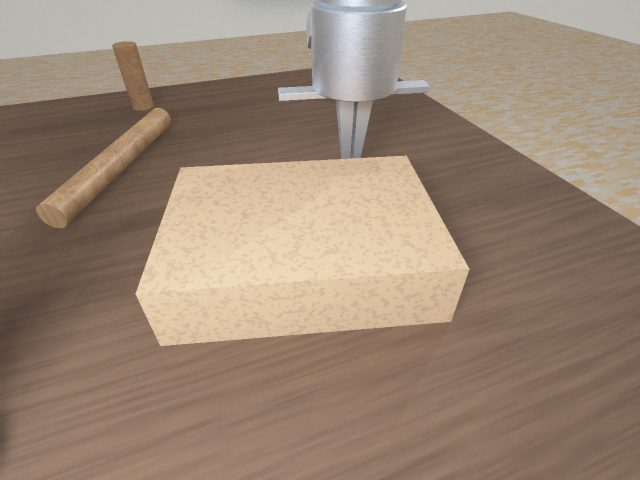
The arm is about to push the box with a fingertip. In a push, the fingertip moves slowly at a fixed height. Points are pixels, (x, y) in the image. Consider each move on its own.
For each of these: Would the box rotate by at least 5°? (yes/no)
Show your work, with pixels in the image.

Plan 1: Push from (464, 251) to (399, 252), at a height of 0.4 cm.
Center of mass: (301, 236)
Looking along the push, its line passes 0.3 cm right of the center of mass.
That leaves almost no lever to turn it.
Answer: no

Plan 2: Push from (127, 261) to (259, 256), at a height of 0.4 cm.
Center of mass: (301, 236)
Looking along the push, its line passes 0.3 cm left of the center of mass.
That leaves almost no lever to turn it.
Answer: no

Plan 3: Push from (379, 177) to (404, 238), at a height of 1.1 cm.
Center of mass: (301, 236)
Looking along the push, its line passes 8.6 cm left of the center of mass.
Pushing on the left turns it clockwise.
Answer: yes

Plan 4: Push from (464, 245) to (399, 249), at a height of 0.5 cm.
Center of mass: (301, 236)
The line of the push goes through the center of mass.
That leaves almost no lever to turn it.
Answer: no

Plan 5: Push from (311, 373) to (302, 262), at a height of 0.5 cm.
Center of mass: (301, 236)
Looking along the push, its line passes 0.1 cm left of the center of mass.
That leaves almost no lever to turn it.
Answer: no

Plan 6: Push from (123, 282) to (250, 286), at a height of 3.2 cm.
Center of mass: (301, 236)
Looking along the push, its line passes 5.9 cm right of the center of mass.
Pushing on the right turns it counterclockwise.
Answer: yes

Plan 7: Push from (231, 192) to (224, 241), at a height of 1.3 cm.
Center of mass: (301, 236)
Looking along the push, its line passes 6.4 cm right of the center of mass.
Pushing on the right turns it counterclockwise.
Answer: yes

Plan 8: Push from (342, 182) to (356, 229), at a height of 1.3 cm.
Center of mass: (301, 236)
Looking along the push, its line passes 4.7 cm left of the center of mass.
Pushing on the left turns it clockwise.
Answer: yes
